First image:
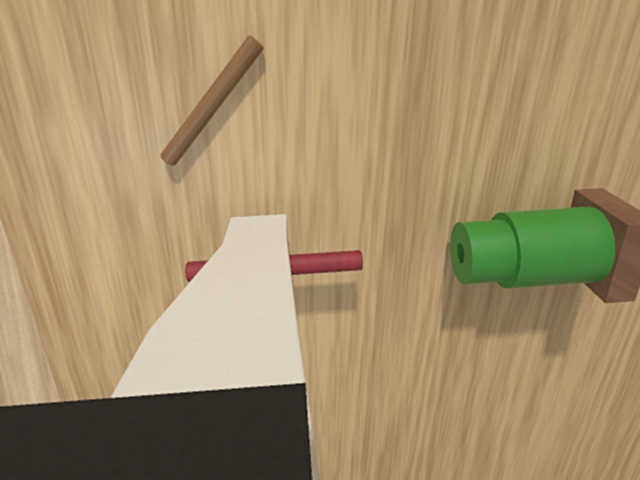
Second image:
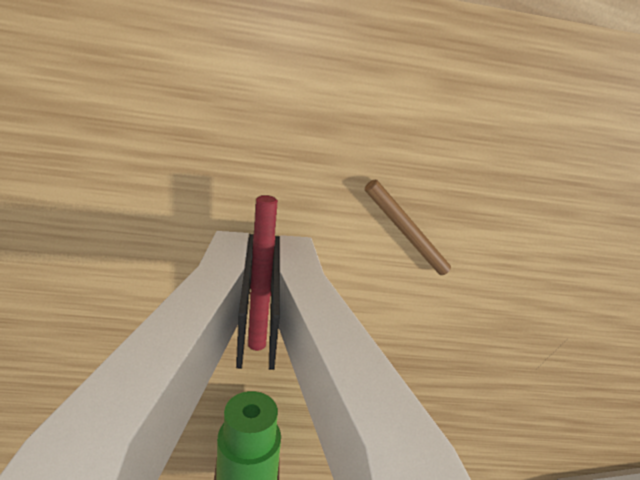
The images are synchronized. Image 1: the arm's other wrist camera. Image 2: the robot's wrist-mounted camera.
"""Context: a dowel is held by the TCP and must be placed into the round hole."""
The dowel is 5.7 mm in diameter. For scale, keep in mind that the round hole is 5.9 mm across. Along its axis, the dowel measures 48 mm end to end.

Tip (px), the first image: (361, 260)
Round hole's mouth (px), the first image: (460, 253)
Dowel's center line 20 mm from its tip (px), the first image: (289, 265)
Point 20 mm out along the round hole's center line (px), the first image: (389, 258)
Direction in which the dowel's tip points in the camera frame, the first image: [1.00, -0.07, 0.05]
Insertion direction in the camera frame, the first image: [1.00, -0.07, 0.05]
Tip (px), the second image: (256, 345)
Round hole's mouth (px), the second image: (251, 411)
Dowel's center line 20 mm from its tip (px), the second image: (260, 289)
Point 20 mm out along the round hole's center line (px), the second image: (254, 364)
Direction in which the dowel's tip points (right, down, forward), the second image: [-0.11, 0.89, 0.45]
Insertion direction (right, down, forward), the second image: [-0.11, 0.89, 0.45]
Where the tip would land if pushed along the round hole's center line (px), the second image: (252, 412)
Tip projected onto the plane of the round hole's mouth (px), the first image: (461, 253)
